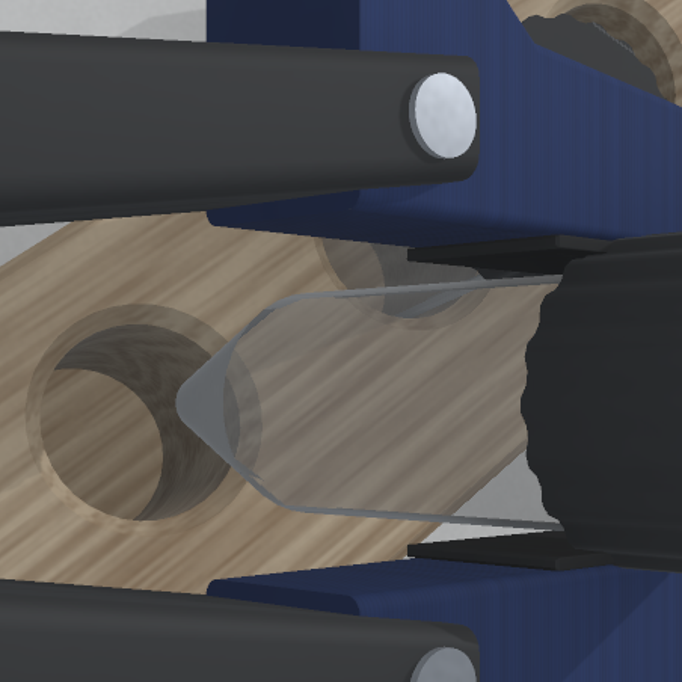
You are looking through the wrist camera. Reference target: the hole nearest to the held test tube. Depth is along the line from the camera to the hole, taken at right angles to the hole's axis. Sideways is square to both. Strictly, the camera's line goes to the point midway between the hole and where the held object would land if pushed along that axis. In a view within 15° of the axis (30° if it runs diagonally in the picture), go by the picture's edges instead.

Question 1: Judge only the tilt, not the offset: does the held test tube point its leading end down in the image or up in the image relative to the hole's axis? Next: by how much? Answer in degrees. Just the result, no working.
Up, 15 degrees

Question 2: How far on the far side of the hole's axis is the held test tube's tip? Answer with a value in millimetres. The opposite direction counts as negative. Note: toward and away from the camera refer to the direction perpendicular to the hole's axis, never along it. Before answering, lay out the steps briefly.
Leading end at [197, 402], hole at [148, 419]
Gap along the axis ≈ 15.1 mm
Pushed straight in, it lands at [147, 426]
Its miss has a component of 4.3 px toward the camera
Scale that way ≈ 10.34 px/mm
Offset = 4.3 / 10.34 = 0.4 mm
=> -0.4

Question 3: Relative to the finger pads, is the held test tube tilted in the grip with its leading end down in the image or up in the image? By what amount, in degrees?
0 degrees

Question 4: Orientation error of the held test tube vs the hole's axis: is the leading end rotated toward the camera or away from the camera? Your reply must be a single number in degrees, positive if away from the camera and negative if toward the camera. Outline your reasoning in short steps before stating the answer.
Leading end at [197, 402]
50 mm back along its center line: [642, 402]
If it were straight, that would be at [460, 279]
The difference has a component of 134.3 px away from the camera
At about 13.27 px/mm, that's 134.3 / 13.27 = 10.1 mm
Its tail end leans asin(10.1 / 50) = 12° that way, so its leading end points toward the camera
=> -12
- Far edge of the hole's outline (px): [234, 378]
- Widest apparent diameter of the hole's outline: 204 px
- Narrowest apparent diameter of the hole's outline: 195 px
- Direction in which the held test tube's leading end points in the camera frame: [-0.77, 0.00, 0.64]
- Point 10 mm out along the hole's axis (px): [180, 403]
